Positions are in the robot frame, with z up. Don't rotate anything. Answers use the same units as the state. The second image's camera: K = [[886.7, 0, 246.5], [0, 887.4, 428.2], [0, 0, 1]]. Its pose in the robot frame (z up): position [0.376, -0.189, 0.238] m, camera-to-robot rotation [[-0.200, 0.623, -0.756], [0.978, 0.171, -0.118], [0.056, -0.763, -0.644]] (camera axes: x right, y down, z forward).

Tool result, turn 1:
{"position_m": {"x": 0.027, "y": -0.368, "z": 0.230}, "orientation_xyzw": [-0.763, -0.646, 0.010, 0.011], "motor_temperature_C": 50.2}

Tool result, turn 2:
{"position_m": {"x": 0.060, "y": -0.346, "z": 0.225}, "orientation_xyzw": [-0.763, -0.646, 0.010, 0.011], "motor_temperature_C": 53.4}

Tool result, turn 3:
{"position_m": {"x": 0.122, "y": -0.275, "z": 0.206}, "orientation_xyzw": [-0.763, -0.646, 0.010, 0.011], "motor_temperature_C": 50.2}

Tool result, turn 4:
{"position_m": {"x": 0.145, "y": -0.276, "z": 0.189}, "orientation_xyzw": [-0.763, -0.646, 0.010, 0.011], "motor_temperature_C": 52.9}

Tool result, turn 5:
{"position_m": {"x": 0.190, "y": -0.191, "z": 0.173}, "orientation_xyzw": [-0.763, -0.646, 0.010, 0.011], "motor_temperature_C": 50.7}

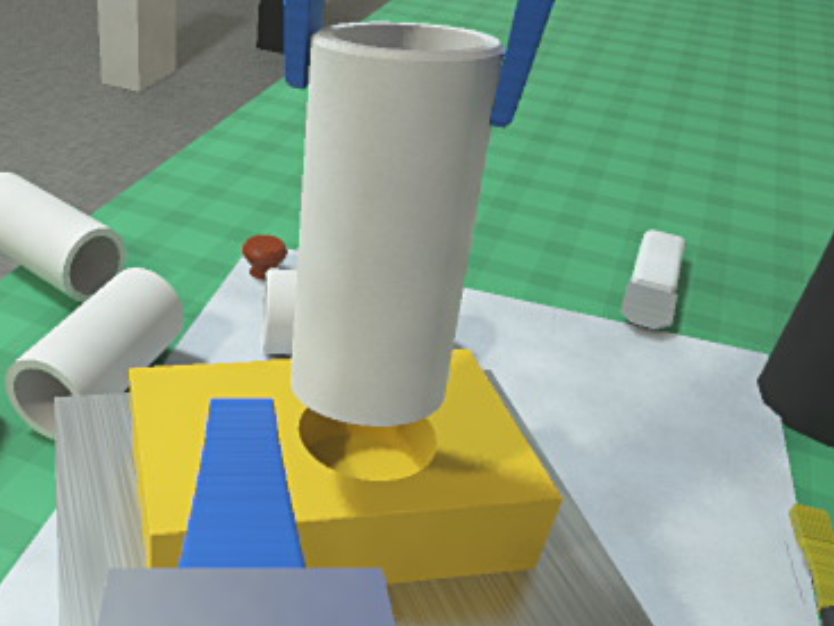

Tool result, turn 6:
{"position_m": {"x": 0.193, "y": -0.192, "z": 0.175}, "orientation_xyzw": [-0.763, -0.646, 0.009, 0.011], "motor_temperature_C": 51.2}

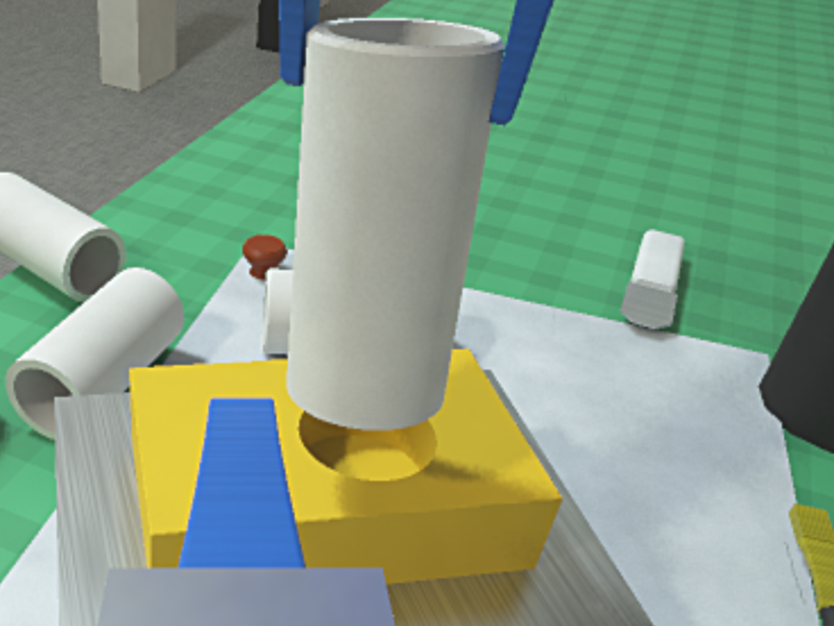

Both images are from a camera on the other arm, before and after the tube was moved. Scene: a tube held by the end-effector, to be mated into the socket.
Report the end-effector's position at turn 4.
{"x": 0.145, "y": -0.276, "z": 0.189}
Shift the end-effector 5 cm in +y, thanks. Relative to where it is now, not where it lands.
{"x": 0.000, "y": 0.050, "z": 0.000}
